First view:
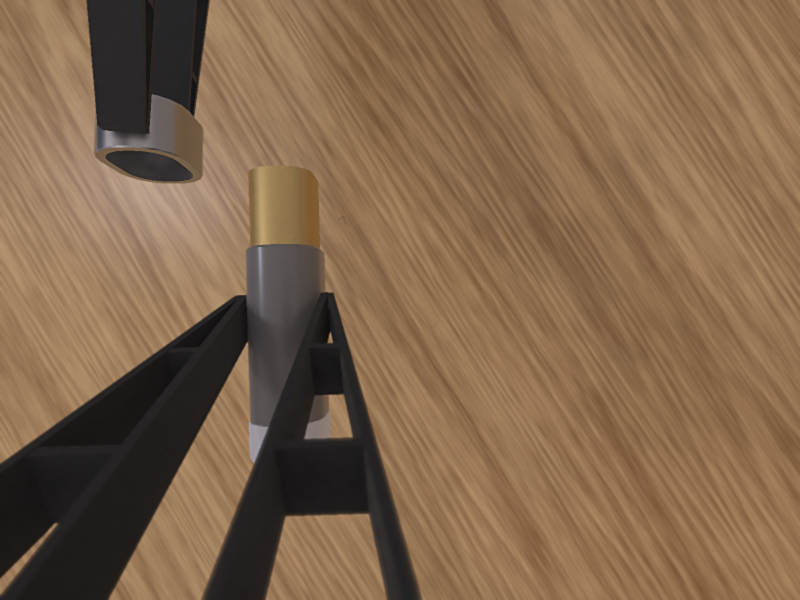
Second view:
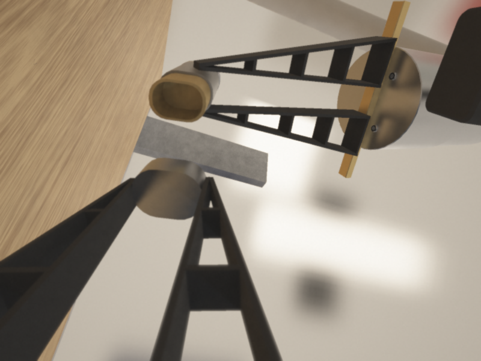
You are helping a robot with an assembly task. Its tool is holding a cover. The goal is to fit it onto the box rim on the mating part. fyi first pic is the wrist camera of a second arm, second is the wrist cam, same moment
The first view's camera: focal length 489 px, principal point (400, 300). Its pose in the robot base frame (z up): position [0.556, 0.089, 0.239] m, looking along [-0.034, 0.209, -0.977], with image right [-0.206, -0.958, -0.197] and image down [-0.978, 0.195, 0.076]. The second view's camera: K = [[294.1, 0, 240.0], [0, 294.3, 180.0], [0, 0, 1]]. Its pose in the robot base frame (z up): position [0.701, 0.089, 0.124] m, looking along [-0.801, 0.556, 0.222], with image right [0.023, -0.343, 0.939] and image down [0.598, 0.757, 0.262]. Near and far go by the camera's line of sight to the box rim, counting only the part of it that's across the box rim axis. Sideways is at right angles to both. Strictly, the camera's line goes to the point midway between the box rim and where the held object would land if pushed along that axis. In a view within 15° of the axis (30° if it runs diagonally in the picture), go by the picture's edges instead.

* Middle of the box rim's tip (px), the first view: (284, 178)
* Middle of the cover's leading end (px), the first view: (152, 167)
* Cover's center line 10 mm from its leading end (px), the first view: (152, 129)
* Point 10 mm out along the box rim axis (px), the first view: (283, 140)
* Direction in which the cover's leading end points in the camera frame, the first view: [0.02, 1.00, -0.06]
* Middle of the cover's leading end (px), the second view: (175, 181)
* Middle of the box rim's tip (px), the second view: (177, 101)
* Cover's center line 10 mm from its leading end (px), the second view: (169, 192)
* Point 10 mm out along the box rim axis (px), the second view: (172, 106)
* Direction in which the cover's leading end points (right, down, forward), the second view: [0.05, -0.42, 0.90]
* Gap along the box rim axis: 4 mm
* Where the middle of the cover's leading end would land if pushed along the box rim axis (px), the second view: (176, 178)
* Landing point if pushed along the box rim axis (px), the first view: (152, 181)
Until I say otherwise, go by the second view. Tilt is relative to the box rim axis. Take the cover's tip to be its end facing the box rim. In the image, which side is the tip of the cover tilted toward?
Right
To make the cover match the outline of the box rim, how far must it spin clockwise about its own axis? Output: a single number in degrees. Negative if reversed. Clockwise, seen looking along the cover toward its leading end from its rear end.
2
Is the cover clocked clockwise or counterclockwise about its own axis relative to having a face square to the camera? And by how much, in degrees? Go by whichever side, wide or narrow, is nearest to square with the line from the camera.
Counterclockwise, 26°
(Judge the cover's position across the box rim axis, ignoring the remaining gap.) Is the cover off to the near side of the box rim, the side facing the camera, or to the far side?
far
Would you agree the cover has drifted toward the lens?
No
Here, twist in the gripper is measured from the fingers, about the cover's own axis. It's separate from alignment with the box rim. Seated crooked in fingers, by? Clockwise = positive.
+7°
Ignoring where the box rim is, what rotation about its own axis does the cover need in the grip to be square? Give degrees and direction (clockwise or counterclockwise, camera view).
7° counterclockwise
